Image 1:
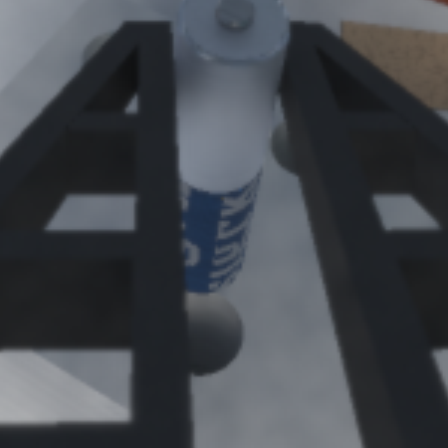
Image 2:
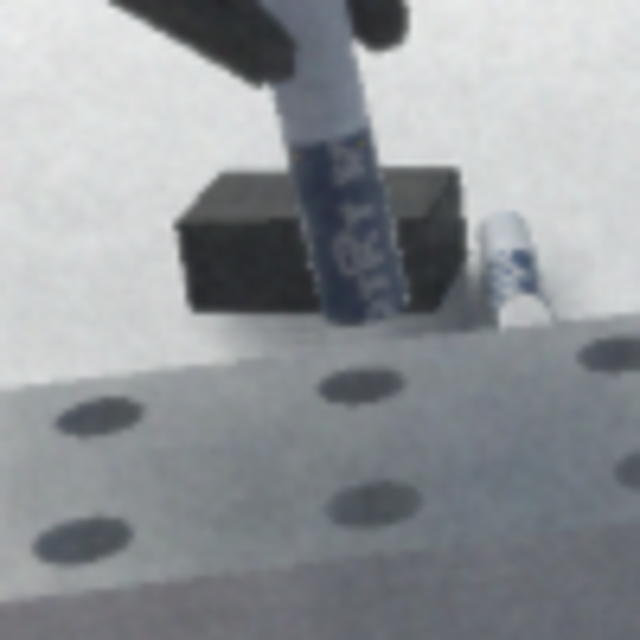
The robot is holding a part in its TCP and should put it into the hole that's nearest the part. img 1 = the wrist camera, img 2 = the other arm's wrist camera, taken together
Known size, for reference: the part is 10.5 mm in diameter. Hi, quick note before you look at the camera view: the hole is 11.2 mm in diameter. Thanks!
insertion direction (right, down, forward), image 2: [0.08, 0.85, 0.52]
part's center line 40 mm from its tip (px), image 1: (230, 44)
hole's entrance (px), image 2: (361, 385)
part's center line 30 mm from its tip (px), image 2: (311, 64)
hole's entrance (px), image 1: (197, 330)

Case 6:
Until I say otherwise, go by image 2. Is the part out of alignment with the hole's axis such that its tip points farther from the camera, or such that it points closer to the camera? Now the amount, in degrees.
closer, 4 deg

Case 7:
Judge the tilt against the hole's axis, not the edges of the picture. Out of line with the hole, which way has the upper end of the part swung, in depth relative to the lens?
Away from the lens
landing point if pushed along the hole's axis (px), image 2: (377, 393)
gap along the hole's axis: 10.9 mm
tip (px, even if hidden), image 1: (199, 252)

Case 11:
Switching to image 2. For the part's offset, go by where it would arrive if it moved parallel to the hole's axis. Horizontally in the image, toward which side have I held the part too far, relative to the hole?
The right.

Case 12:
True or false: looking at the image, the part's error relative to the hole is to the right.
True
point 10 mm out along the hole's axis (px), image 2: (351, 310)

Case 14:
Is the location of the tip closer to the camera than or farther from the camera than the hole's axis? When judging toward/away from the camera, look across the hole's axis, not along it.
closer

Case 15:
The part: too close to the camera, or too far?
Too close

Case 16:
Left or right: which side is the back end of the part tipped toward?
Left

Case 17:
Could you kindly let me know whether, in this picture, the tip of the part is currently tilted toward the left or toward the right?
The tip is tilted toward the right.
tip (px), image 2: (367, 311)
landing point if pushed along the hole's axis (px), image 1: (196, 304)
